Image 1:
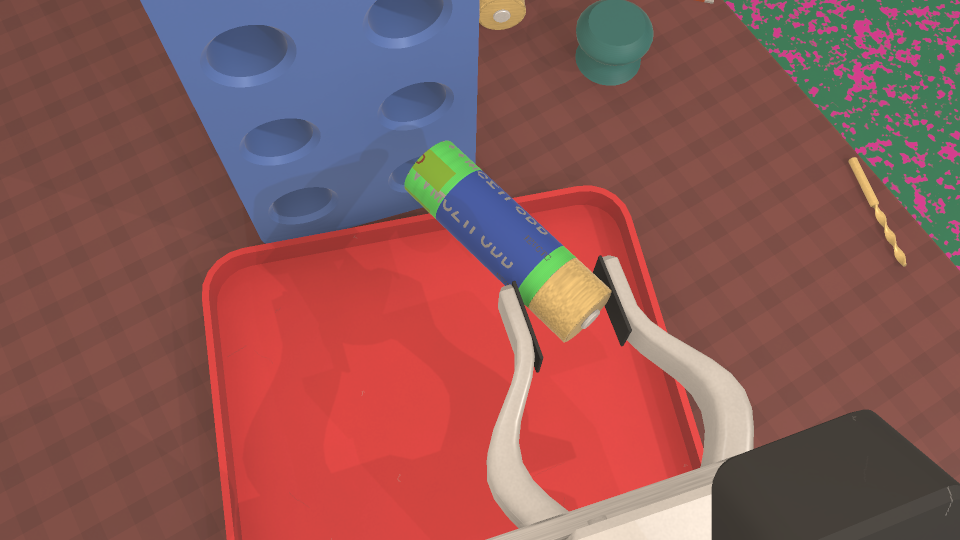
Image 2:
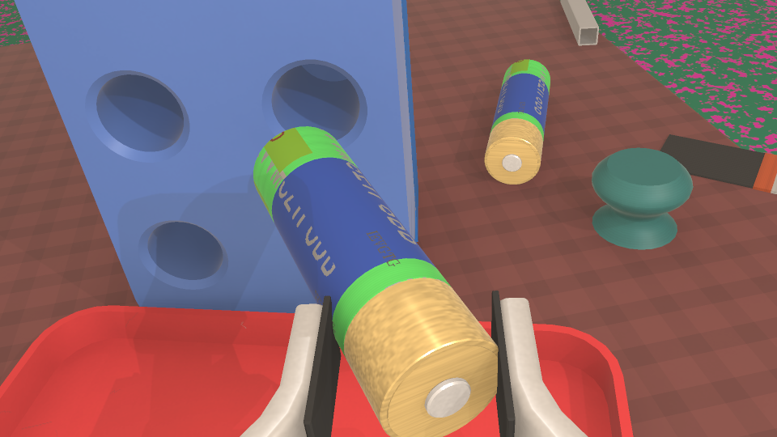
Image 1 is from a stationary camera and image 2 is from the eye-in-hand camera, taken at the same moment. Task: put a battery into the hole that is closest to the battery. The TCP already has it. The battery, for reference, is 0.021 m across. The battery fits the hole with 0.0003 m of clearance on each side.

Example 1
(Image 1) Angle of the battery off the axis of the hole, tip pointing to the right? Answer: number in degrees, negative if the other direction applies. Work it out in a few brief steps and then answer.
Tip at (428, 165)
50 mm back along its center line: (540, 272)
If it were straight, that would be at (476, 307)
The difference has a component of 72.9 px to the right
At about 3.34 px/mm, that's 72.9 / 3.34 = 21.8 mm
Its tail end leans asin(21.8 / 50) = 26° that way, so its tip points to the left
Answer: -26

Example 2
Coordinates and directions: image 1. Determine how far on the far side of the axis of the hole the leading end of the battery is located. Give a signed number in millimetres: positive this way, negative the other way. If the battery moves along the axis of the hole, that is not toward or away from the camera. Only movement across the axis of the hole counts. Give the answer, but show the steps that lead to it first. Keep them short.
Image 1: tip at (428, 165), hole at (415, 107)
Image 2: tip at (298, 168), hole at (314, 109)
Let g be the gap along the axis, d the offset away from image 1's camera, and s the offset to the right in image 1
s ≈ -2.4 mm
In image 1 it looks 18.4 mm out along the axis: 0.85 g + 0.53 d = 18.4
In image 2 it looks 0.0 mm across the axis (right is positive): 0.48 d + 0.88 s = 0.0
Solving: g = 18.9 mm, d = 4.4 mm
Answer: 4.4

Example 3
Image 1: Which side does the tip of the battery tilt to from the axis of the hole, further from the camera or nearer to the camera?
nearer

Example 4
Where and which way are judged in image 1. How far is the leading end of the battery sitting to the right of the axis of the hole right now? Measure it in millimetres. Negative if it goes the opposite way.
-2.4
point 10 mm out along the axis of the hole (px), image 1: (424, 132)
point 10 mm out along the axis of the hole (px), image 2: (309, 129)
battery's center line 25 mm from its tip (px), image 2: (338, 229)
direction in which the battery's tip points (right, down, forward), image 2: [-0.41, -0.54, 0.74]
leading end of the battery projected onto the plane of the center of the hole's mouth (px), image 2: (310, 126)
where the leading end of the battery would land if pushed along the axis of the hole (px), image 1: (411, 116)

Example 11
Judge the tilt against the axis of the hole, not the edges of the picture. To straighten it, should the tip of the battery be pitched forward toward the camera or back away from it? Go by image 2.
The tip should be pitched forward toward the camera.
